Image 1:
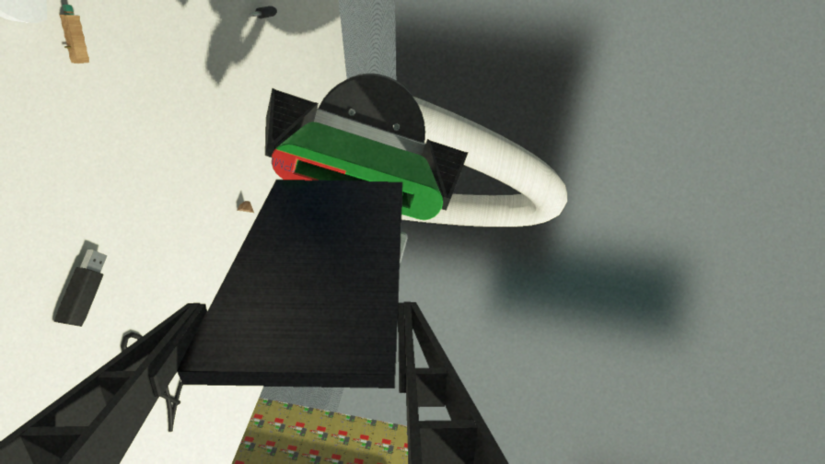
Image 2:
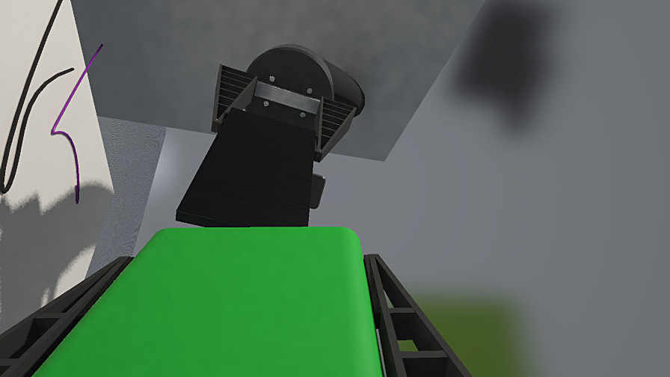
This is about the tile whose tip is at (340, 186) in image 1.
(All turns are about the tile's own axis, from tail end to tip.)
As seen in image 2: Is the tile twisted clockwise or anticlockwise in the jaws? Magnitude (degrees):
0 degrees
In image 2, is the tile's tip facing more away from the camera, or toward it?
toward
